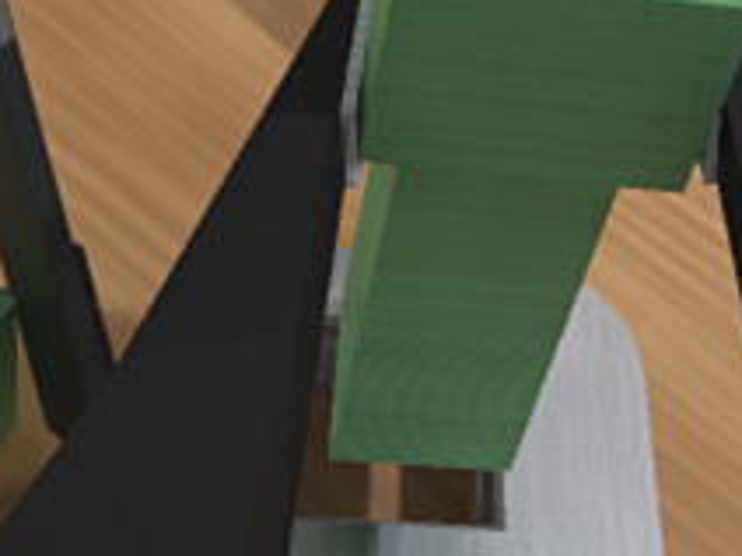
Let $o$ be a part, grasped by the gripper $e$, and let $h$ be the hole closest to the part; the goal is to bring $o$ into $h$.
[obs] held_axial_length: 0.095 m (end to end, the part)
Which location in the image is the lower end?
(422, 376)
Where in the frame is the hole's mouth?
(401, 416)
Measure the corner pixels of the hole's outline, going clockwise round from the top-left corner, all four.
(314, 319), (495, 334), (497, 523), (295, 511)
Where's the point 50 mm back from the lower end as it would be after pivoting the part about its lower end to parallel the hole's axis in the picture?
(490, 145)
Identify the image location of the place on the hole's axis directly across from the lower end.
(413, 376)
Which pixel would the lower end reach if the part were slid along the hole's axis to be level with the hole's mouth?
(411, 417)
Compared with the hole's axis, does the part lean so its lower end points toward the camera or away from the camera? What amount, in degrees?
0°
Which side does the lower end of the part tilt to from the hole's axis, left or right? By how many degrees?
0°
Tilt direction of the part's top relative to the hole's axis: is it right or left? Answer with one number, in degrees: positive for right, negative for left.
0
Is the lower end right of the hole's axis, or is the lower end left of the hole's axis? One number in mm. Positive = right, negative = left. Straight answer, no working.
1
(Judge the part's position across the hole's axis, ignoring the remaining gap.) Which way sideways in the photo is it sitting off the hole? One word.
right
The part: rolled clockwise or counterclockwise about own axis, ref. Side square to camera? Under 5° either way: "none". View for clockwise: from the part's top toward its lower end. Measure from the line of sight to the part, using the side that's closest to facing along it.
counterclockwise
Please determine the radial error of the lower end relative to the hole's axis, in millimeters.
1 mm
